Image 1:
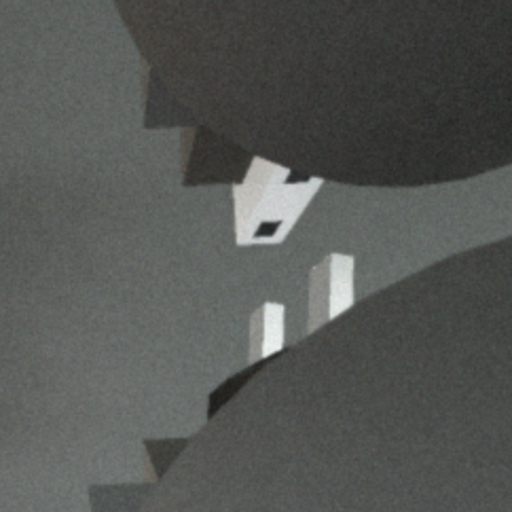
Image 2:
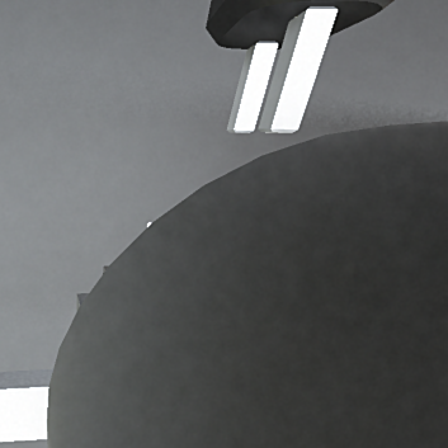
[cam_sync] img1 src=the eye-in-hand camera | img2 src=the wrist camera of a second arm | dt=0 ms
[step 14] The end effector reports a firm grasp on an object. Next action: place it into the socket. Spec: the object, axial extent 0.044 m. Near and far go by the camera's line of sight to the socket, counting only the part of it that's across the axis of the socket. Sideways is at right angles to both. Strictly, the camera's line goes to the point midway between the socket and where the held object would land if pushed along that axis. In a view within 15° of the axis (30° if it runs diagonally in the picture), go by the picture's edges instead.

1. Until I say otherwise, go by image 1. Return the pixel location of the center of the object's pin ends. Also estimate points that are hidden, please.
x=295, y=286
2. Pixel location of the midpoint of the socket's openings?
x=283, y=203
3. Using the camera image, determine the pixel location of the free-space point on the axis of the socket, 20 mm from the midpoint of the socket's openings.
x=288, y=291
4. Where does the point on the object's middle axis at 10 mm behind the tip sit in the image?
x=293, y=338
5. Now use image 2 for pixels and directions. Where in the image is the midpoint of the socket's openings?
x=184, y=237
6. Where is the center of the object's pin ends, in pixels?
x=254, y=132
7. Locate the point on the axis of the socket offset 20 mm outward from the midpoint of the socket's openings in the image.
x=195, y=159
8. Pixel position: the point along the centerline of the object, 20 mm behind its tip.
x=291, y=5
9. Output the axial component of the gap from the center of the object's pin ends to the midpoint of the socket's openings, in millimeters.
26 mm
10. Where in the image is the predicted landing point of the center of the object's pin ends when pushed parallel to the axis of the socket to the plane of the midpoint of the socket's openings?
x=230, y=255
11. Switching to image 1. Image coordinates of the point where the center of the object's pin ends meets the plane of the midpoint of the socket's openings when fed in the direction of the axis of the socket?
x=287, y=156
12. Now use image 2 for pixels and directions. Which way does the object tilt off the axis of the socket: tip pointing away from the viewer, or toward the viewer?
toward
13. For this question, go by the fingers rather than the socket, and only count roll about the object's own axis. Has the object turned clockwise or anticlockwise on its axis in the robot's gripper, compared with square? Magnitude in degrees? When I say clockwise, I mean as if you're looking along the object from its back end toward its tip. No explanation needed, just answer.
clockwise, 11°
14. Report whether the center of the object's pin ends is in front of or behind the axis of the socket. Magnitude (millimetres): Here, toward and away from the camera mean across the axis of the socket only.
in front, 13 mm
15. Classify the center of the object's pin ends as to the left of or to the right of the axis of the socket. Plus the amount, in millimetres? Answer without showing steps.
right, 11 mm
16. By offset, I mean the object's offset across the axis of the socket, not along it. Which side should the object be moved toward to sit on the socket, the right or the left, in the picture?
left
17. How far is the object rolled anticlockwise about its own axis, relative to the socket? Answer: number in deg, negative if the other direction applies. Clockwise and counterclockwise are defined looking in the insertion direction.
-11
